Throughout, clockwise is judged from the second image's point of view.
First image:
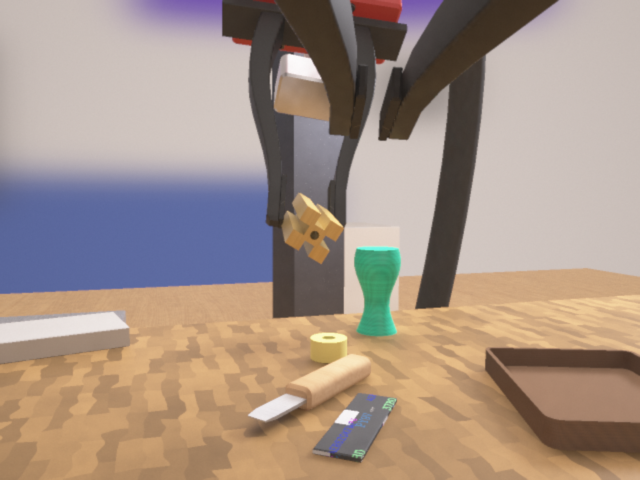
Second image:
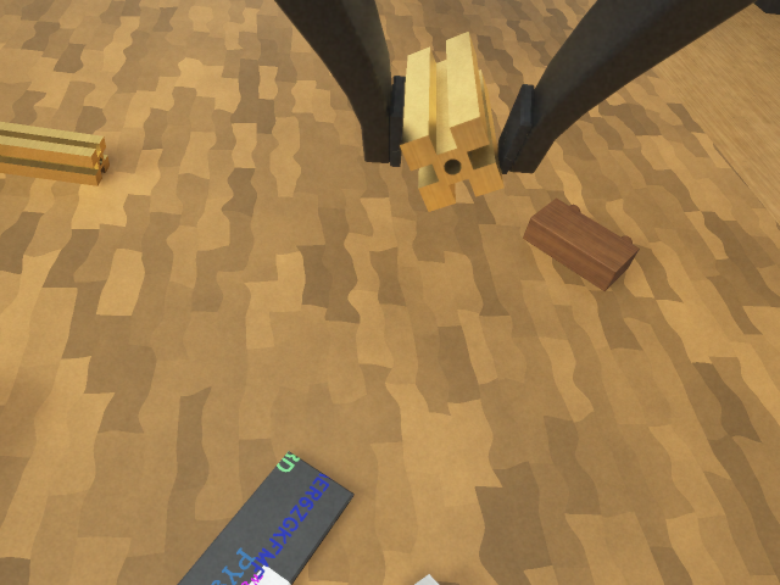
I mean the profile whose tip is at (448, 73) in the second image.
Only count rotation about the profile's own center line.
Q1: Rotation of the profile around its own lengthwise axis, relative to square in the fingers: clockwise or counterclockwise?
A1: counterclockwise
